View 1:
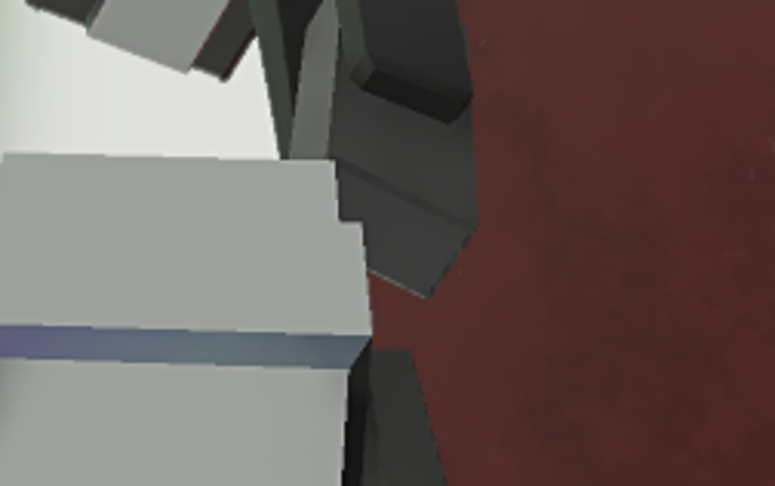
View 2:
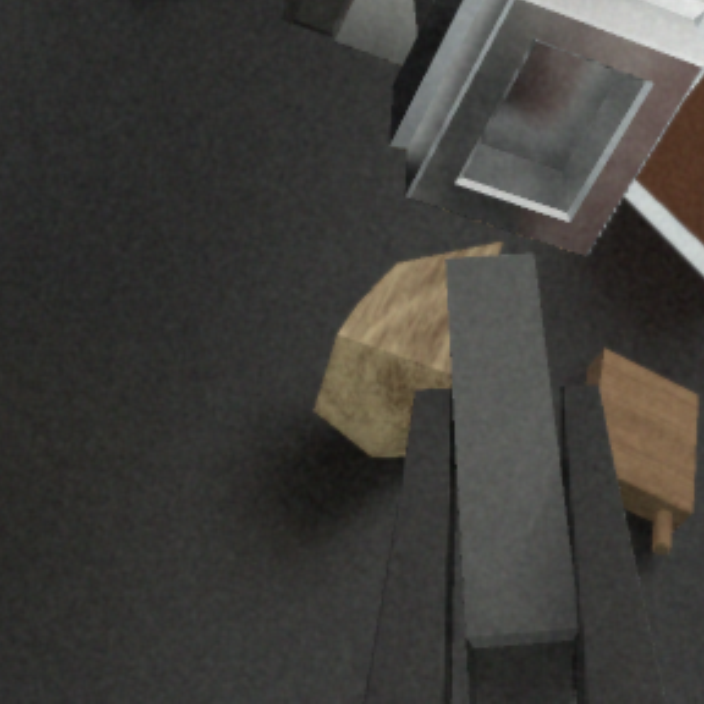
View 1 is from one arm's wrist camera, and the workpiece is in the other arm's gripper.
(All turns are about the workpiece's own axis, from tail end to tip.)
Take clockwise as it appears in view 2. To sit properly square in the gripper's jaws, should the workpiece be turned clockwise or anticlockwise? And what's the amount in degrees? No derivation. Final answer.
0°

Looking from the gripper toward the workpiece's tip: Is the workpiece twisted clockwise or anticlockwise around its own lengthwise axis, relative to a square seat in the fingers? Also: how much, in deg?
0°
